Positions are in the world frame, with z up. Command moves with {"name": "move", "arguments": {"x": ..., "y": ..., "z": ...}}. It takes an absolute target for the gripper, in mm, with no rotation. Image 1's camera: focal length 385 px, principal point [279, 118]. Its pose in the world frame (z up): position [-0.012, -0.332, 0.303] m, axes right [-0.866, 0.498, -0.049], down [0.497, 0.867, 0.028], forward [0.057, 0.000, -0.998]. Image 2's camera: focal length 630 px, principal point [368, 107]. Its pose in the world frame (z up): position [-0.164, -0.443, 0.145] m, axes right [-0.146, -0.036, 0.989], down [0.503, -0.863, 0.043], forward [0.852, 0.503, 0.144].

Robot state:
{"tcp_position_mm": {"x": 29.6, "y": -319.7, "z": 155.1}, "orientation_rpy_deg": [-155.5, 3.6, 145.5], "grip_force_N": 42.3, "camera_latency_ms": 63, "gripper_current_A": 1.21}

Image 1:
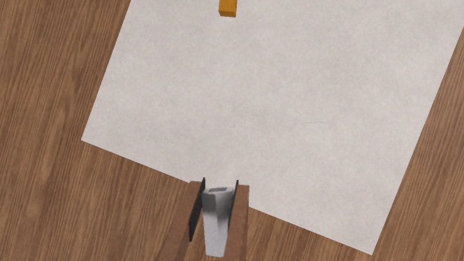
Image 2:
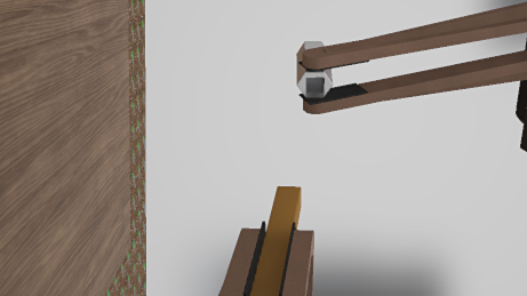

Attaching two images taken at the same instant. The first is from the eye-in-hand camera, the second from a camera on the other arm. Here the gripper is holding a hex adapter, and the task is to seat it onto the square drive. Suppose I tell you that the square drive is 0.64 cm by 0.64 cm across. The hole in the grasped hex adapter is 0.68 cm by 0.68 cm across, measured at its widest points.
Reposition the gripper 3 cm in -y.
{"name": "move", "arguments": {"x": 29.6, "y": -349.7, "z": 155.1}}
